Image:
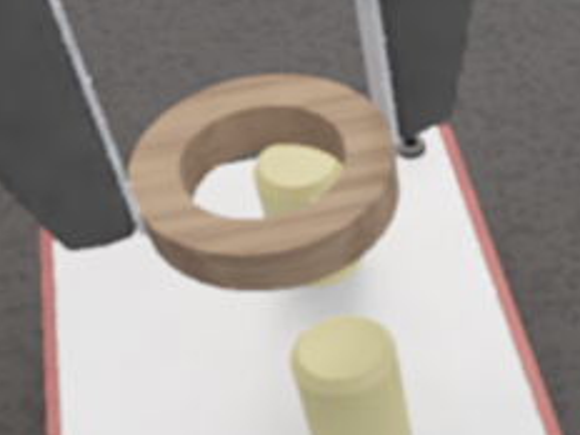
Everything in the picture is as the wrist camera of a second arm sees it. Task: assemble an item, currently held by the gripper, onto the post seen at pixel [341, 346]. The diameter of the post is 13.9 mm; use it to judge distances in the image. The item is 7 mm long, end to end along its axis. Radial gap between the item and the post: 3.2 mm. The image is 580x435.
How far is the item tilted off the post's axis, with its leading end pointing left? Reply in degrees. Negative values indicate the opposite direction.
-1
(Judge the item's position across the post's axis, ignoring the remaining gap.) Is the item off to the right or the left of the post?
It's off to the left.
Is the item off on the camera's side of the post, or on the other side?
the other side
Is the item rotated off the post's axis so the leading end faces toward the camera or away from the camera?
away
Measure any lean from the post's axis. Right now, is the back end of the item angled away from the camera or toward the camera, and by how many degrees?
Toward the camera, 2 degrees
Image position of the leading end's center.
[274, 200]
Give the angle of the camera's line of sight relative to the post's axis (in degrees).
43 degrees
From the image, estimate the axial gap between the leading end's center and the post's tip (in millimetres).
13.1 mm
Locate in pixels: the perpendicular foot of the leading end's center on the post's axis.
[324, 273]
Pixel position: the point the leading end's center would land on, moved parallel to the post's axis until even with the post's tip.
[293, 273]
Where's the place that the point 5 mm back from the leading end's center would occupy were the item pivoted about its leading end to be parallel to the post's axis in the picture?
[266, 169]
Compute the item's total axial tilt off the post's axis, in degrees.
2 degrees
